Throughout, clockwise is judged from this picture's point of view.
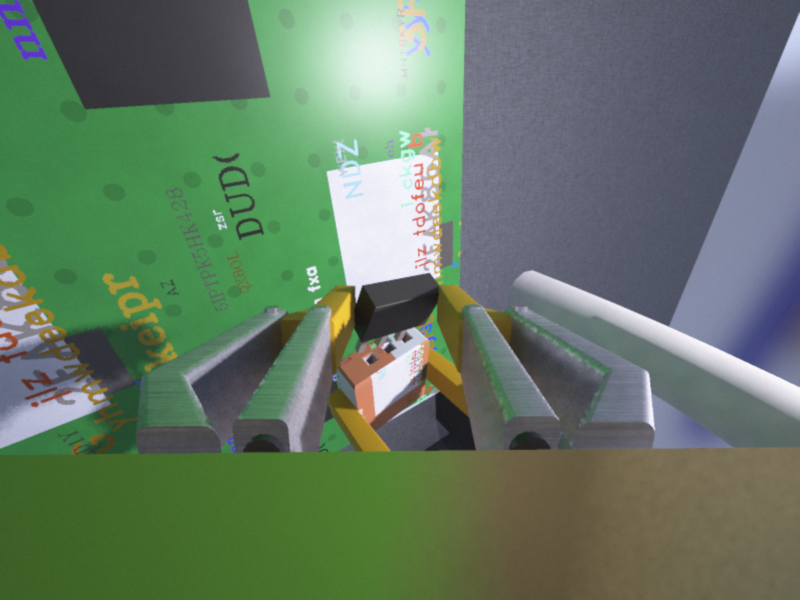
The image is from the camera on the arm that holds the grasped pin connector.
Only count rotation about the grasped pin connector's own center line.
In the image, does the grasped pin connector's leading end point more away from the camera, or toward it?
away
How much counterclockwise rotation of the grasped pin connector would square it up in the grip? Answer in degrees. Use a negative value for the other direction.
-29
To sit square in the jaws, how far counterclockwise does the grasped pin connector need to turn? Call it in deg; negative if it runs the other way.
-29
